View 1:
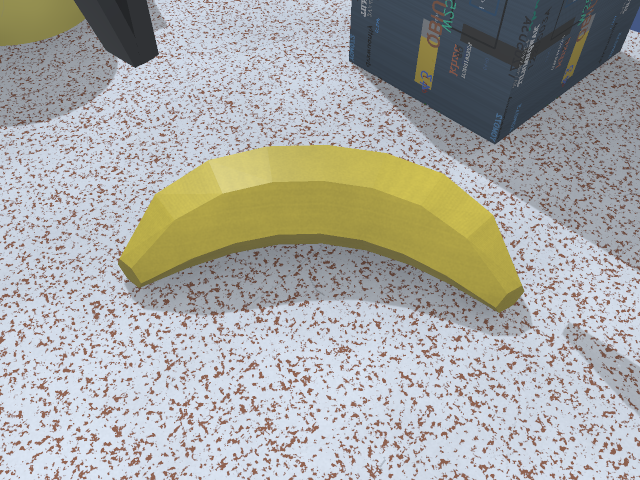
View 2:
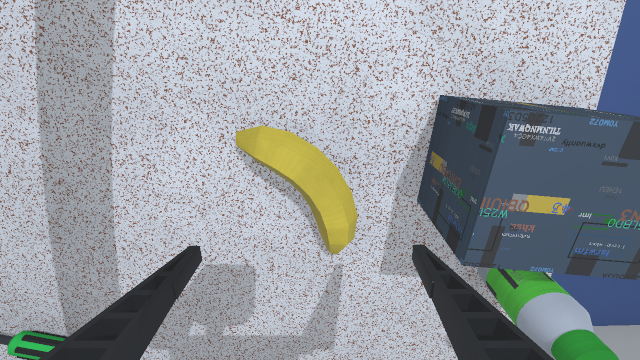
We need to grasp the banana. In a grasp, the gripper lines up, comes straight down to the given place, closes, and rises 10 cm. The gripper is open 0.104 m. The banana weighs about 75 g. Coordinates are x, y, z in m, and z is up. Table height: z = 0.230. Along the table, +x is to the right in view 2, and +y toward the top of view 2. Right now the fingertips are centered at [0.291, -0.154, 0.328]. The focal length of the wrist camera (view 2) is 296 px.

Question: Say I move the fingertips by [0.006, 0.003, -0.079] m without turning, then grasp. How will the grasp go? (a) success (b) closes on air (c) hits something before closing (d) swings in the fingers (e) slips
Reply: e

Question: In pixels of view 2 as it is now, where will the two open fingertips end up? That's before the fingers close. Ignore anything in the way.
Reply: [249, 187] and [390, 186]

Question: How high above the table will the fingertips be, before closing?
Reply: 0.019 m
